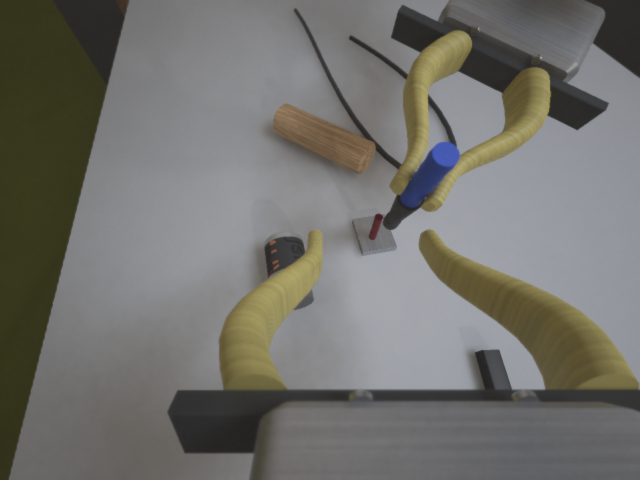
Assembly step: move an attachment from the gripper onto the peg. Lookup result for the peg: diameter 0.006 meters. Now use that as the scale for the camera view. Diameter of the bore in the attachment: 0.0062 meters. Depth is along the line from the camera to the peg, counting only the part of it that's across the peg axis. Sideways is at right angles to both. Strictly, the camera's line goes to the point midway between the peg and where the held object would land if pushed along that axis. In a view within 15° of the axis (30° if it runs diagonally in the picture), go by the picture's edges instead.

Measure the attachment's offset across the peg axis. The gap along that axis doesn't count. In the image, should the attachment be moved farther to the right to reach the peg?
No

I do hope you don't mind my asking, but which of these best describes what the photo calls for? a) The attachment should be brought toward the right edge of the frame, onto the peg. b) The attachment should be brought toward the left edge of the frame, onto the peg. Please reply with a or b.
b

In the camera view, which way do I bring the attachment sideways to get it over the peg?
To the left

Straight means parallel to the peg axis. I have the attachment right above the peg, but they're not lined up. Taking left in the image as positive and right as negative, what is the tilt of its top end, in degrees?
-5.9°

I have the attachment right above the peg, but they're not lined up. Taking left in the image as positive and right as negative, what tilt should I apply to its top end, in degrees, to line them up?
5.9°

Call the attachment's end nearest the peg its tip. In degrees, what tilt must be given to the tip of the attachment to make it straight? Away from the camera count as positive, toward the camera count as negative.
-15.3°

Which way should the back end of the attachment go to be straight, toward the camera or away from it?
Away from the camera, by 15.3°.

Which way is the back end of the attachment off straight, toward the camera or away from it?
Toward the camera, by 15.3°.

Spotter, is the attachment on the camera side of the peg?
Yes

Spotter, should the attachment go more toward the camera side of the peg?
No

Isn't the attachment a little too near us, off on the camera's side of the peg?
Yes
